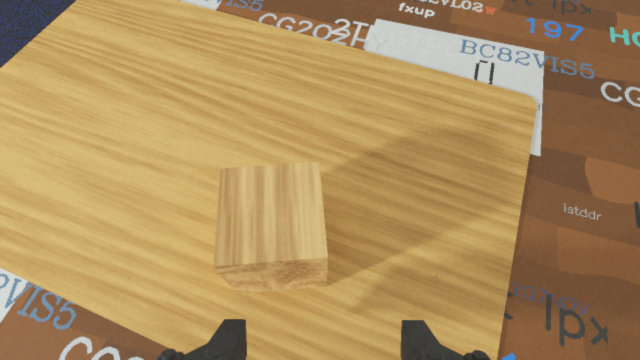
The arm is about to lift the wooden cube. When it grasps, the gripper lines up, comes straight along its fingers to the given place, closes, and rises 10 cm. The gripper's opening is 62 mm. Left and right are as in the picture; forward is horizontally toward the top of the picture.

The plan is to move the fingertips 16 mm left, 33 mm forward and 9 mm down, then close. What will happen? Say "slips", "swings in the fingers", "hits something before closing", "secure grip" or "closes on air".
secure grip

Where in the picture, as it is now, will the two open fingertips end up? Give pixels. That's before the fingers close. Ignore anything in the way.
(223, 263) and (356, 264)

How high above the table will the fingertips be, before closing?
21 mm
